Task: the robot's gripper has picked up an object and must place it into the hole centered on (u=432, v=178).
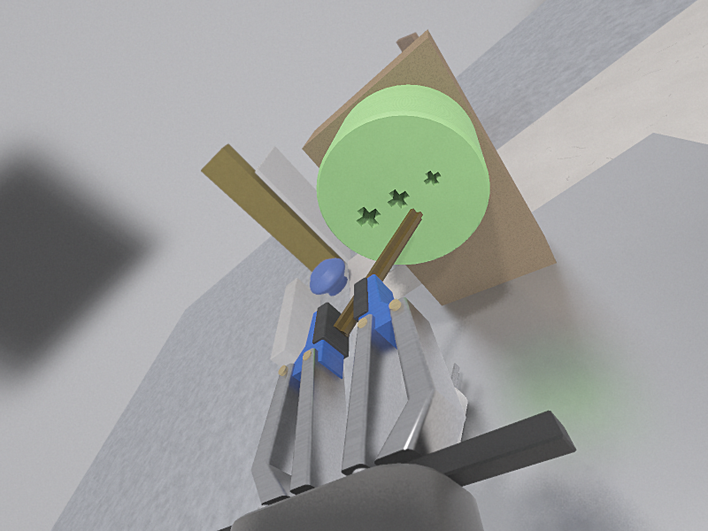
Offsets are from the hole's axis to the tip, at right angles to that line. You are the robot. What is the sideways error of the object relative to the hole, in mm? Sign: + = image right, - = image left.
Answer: -9 mm

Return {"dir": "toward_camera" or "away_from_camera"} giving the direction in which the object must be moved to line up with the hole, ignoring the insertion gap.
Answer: {"dir": "toward_camera"}

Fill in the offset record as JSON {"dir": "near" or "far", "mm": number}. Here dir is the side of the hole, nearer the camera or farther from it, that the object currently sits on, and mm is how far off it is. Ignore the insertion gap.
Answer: {"dir": "far", "mm": 13}

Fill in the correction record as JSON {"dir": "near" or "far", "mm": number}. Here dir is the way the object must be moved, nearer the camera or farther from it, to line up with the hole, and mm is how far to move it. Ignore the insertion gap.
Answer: {"dir": "near", "mm": 13}

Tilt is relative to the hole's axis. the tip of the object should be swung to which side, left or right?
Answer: left

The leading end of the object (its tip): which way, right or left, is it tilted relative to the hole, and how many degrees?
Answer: Right, 25.5°

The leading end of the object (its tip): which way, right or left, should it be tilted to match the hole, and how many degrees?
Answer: Left, 25.5°

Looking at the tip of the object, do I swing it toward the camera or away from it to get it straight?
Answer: Away

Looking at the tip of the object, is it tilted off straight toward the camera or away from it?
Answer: Toward
